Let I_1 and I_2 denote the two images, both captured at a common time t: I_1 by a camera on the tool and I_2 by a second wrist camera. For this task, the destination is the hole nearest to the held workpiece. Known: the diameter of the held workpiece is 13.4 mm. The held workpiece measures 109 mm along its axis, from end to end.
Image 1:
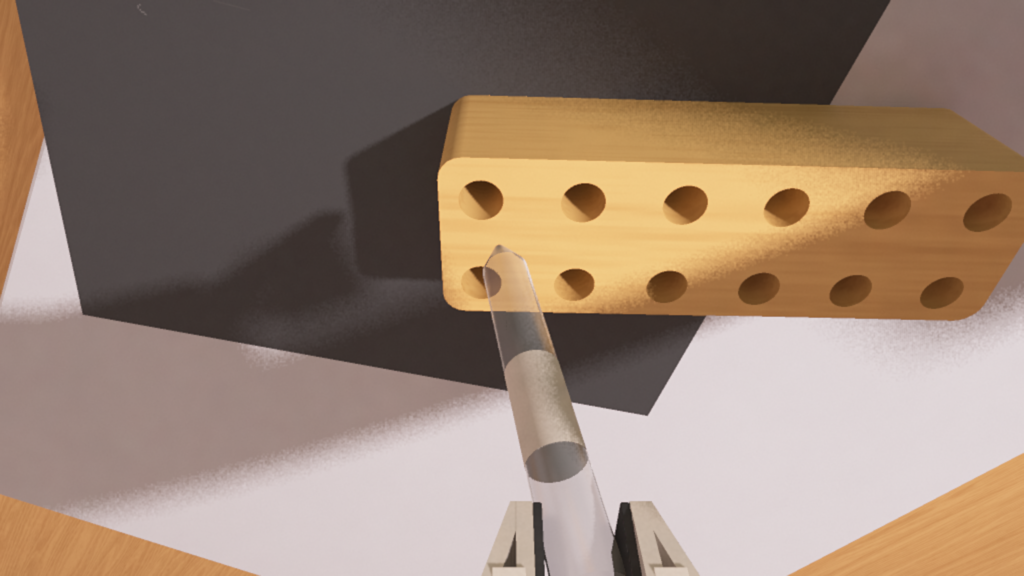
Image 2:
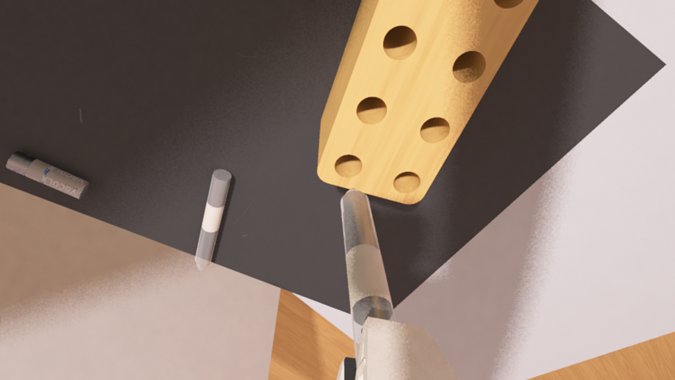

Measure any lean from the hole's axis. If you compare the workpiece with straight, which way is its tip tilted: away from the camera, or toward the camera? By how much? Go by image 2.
Away from the camera, 9 degrees
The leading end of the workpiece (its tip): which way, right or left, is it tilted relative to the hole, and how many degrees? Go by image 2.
Left, 3°
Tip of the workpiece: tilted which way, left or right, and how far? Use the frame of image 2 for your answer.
3° to the left
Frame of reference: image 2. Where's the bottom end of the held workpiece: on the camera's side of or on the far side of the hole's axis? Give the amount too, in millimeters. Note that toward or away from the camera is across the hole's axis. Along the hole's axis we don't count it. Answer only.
Camera's side, 6.9 mm
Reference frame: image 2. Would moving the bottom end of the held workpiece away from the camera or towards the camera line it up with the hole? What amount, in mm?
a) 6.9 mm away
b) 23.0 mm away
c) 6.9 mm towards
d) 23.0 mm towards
a
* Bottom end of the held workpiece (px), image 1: (499, 249)
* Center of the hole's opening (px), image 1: (481, 200)
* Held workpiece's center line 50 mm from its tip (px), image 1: (528, 358)
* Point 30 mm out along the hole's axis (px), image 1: (477, 247)
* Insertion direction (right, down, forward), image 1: [0.00, -0.60, 0.80]
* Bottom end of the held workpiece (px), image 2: (352, 190)
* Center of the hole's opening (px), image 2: (348, 166)
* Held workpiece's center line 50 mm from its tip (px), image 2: (362, 251)
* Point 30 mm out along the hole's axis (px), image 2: (349, 199)
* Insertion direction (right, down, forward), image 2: [0.00, -0.60, 0.80]
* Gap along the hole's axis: 32.2 mm
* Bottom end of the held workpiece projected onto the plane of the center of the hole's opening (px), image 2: (351, 156)
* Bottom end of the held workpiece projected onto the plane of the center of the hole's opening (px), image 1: (500, 198)
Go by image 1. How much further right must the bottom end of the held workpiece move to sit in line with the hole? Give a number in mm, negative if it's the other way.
-7.0
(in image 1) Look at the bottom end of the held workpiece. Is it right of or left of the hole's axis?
Right
